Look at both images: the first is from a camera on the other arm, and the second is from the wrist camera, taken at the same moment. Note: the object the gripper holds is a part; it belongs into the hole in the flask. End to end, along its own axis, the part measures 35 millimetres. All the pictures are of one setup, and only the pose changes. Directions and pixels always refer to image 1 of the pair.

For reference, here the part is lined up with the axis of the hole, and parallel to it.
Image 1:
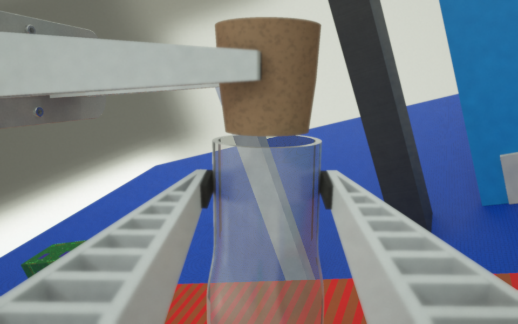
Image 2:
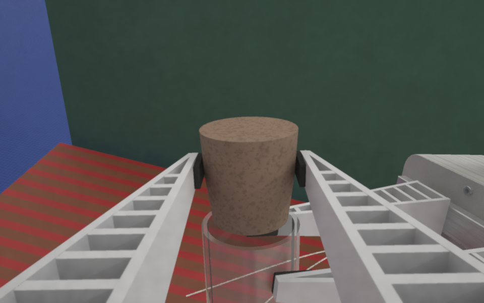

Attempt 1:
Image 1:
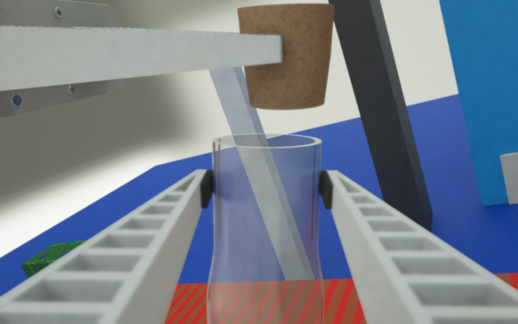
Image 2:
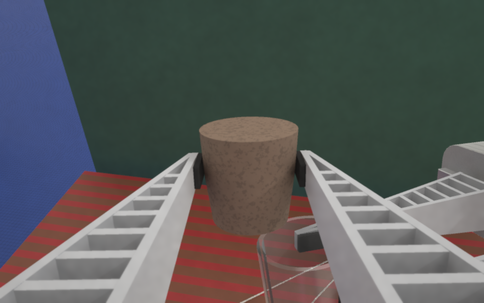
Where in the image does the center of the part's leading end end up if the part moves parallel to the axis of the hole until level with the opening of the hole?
[286, 133]

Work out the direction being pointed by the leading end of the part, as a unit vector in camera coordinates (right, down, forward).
[0.03, 0.95, 0.31]

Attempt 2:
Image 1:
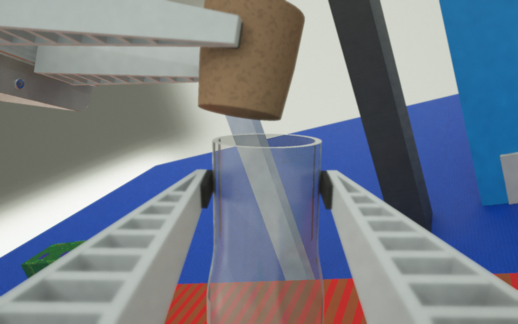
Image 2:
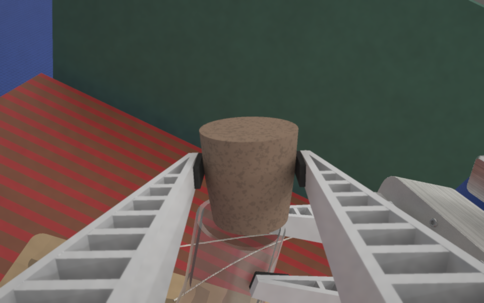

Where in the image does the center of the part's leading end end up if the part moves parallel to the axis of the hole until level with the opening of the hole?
[239, 139]

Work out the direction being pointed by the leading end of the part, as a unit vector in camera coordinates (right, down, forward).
[-0.15, 0.99, -0.01]

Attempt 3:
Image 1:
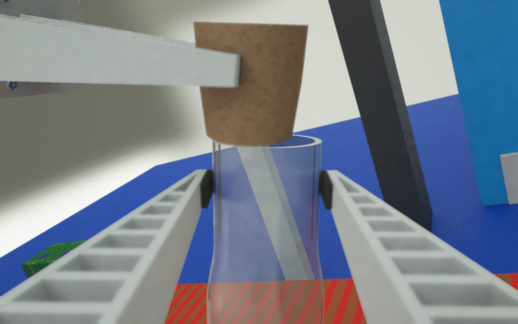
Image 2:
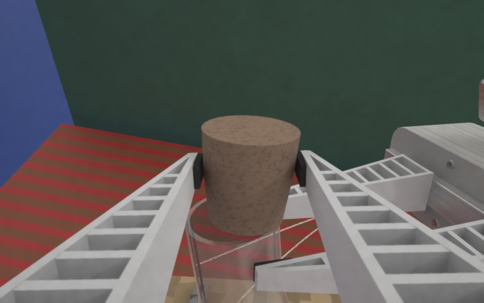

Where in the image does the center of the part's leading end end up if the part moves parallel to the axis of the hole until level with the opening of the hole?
[249, 141]

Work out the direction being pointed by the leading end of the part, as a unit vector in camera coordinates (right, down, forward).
[-0.03, 0.94, 0.34]
